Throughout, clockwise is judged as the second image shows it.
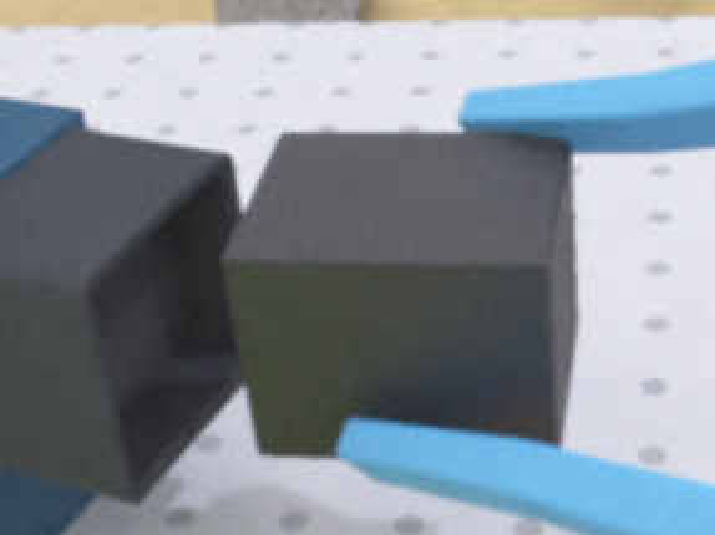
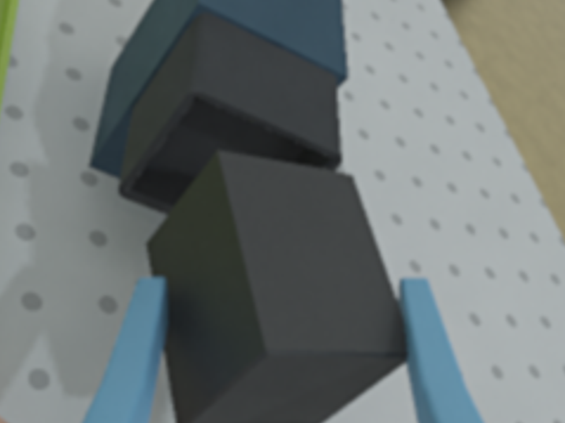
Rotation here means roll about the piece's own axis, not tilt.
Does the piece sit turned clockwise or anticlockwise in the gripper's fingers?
clockwise

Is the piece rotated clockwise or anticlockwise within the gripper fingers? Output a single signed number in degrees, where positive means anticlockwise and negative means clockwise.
-32
